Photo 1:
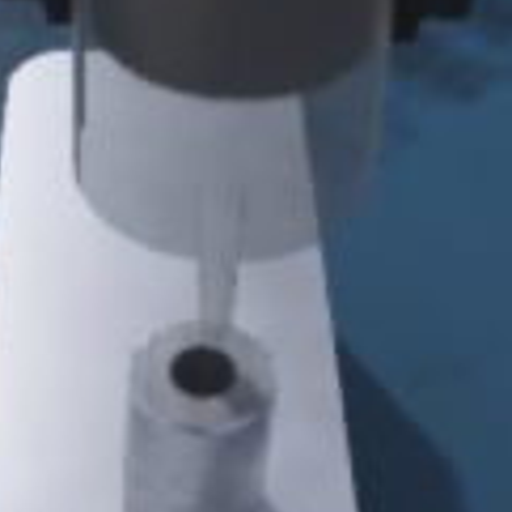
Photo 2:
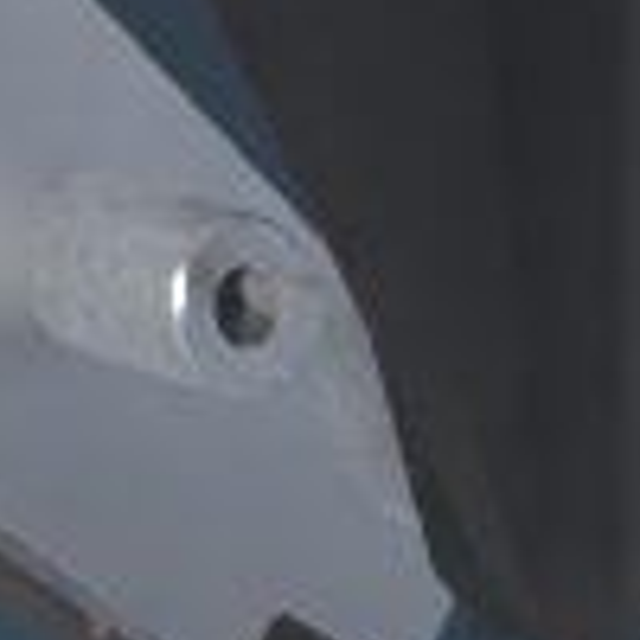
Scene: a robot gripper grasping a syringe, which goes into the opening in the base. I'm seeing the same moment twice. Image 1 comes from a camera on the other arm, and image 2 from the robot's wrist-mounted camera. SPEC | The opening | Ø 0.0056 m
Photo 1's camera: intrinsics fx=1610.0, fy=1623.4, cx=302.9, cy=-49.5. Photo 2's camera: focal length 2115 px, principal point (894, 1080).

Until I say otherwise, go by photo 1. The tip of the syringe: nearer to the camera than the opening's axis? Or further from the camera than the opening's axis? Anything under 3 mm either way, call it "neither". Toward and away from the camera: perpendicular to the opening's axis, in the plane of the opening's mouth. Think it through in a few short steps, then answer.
Photo 1: tip at (213, 332), opening at (202, 371)
Photo 2: tip at (258, 286), opening at (247, 307)
Let g be the gap along the axis, d the offset away from photo 1's camera, and s the offset to the right in photo 1
s ≈ 0.6 mm
In photo 1 it looks 3.1 mm out along the axis: 0.69 g + 0.73 d = 3.1
In photo 2 it looks 0.4 mm out along the axis: 0.68 g - 0.65 d + 0.35 s = 0.4
Solving: g = 2.3 mm, d = 2.1 mm
Answer: neither

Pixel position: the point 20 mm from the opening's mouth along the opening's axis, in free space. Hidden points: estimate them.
(217, 177)

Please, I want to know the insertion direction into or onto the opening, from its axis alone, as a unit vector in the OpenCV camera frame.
[-0.09, 0.85, 0.53]

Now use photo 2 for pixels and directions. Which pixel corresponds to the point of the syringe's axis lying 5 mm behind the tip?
(311, 302)

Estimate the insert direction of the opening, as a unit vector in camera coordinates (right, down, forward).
[-0.83, -0.36, 0.43]

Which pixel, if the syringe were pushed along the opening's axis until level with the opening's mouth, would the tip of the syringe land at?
(234, 279)

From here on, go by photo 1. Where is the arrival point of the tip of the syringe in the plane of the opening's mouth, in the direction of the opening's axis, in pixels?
(211, 353)
